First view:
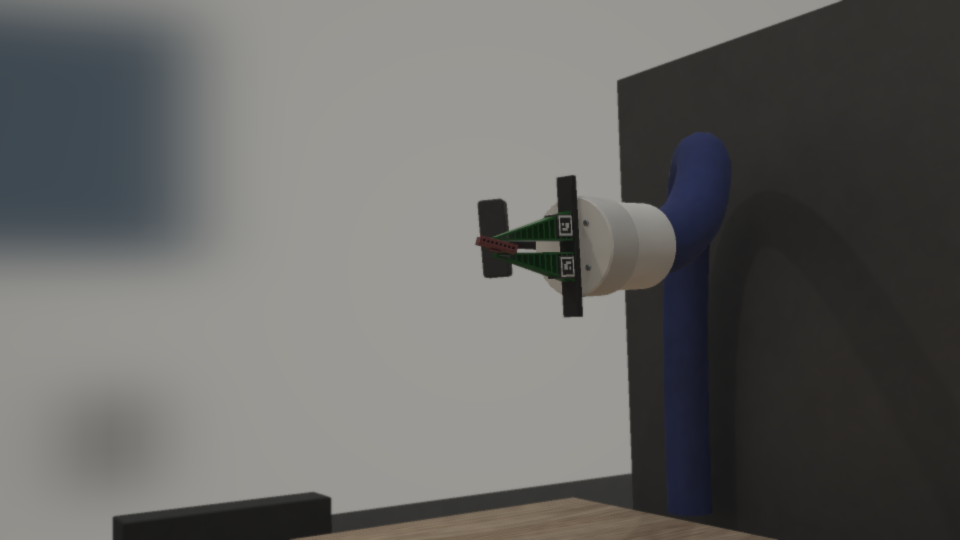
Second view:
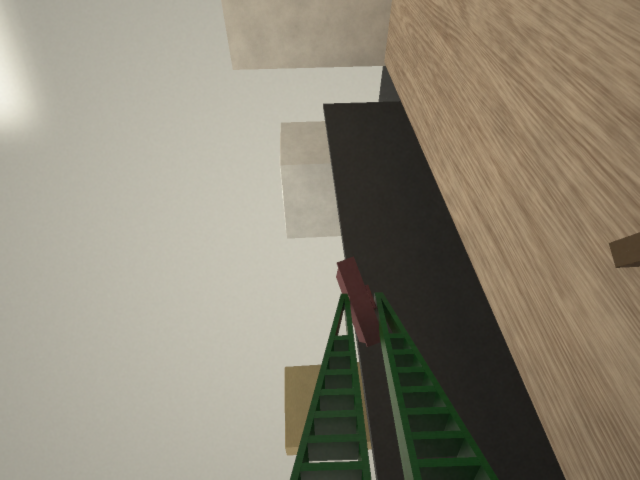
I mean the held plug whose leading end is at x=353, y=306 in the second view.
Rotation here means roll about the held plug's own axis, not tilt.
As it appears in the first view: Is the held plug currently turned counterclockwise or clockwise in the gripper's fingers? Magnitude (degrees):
Clockwise, 17°

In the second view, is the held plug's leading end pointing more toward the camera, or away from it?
Away

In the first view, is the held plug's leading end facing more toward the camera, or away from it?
Toward

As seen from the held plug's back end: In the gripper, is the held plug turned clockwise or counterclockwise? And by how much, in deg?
Counterclockwise, 17°
